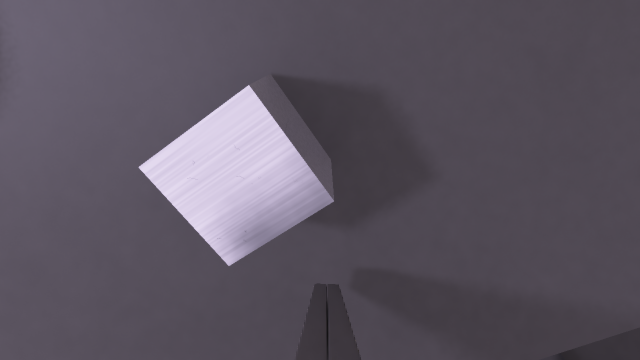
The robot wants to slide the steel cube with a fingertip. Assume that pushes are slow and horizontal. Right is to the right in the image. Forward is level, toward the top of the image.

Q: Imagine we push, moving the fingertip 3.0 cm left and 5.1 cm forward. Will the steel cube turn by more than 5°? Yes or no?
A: Yes

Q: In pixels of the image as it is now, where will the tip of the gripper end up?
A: [245, 177]

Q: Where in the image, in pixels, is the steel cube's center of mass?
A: [251, 162]

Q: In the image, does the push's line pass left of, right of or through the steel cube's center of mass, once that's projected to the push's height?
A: Left of it
